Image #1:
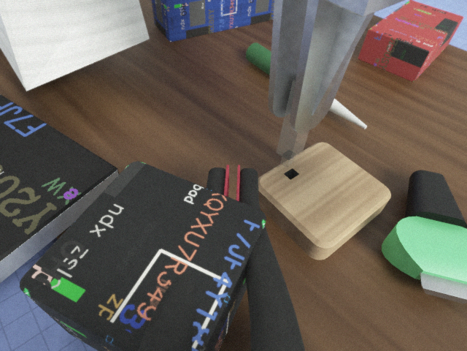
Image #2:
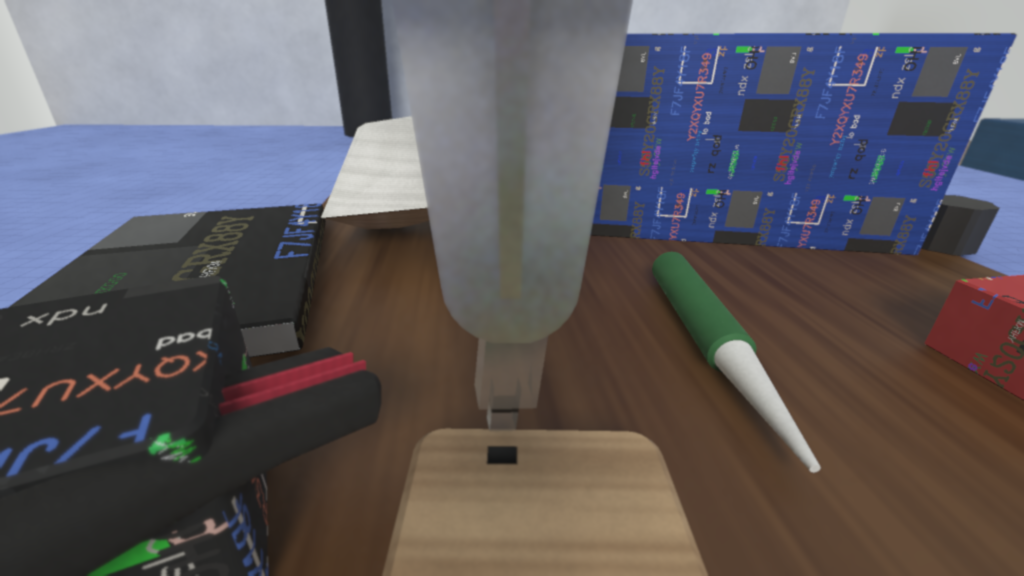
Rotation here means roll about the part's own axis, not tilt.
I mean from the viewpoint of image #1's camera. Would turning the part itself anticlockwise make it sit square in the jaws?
No

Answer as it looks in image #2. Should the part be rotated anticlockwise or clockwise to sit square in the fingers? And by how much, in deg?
Clockwise, 10 degrees

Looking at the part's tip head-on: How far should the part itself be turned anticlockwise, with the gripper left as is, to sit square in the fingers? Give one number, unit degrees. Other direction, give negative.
10

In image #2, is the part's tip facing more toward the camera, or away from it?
Away

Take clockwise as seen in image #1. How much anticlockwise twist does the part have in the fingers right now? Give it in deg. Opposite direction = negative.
10
